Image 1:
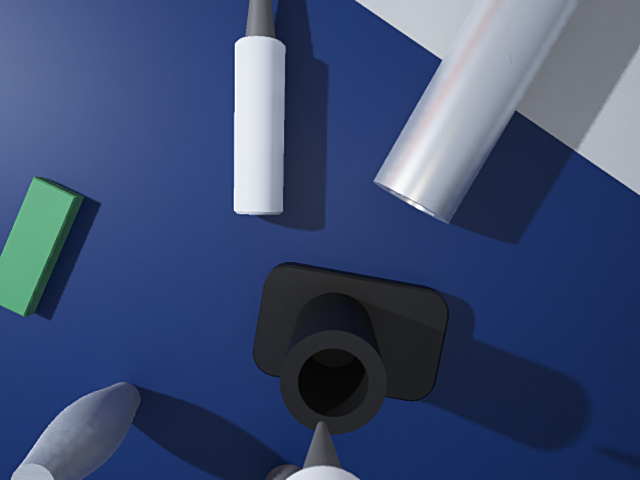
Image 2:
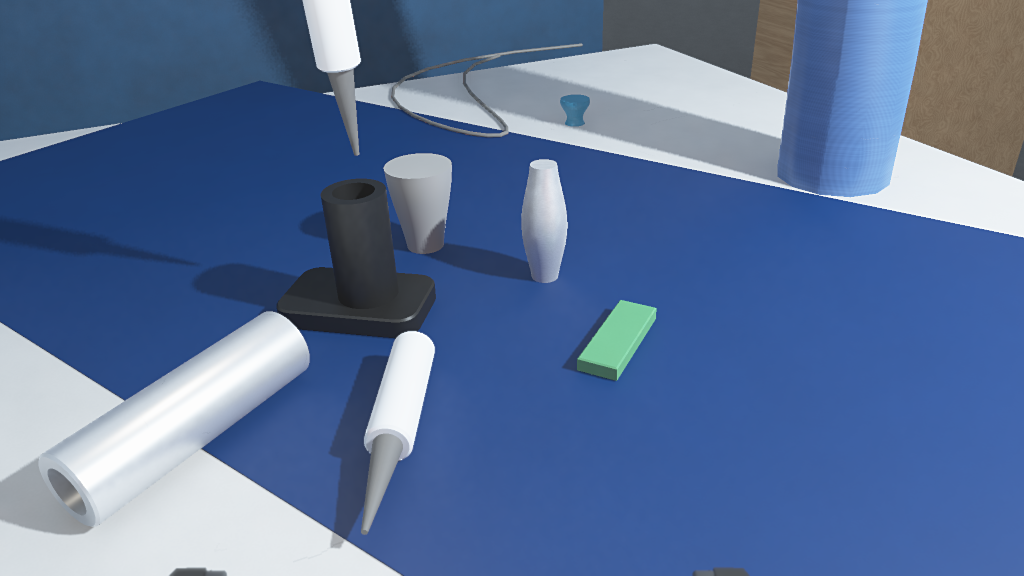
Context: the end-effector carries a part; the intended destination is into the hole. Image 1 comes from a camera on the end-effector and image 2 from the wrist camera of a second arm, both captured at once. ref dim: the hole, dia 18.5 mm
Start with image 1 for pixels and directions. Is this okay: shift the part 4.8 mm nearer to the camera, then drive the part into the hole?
Not yet. Swing the part's tail end 5 deg further from the camera, pivoting on its tip. Then make that move, and slide it straight in.
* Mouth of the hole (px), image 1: (333, 382)
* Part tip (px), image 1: (321, 426)
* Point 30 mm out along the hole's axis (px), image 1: (332, 437)
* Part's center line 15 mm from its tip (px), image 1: (322, 453)
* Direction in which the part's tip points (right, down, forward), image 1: [0.00, 0.00, 1.00]
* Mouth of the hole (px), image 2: (353, 191)
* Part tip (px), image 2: (356, 154)
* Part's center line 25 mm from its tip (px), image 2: (345, 99)
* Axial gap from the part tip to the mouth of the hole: 14.9 mm
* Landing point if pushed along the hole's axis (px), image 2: (361, 186)
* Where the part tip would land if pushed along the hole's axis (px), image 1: (323, 400)
